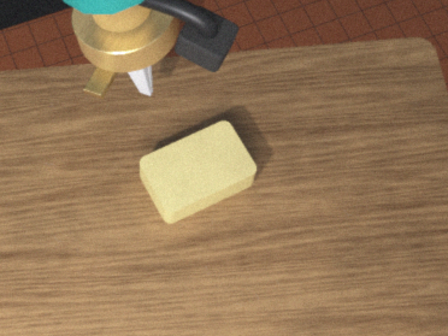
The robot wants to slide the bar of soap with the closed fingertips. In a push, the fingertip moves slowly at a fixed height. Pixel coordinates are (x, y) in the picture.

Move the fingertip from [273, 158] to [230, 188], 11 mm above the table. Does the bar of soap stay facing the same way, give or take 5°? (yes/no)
no
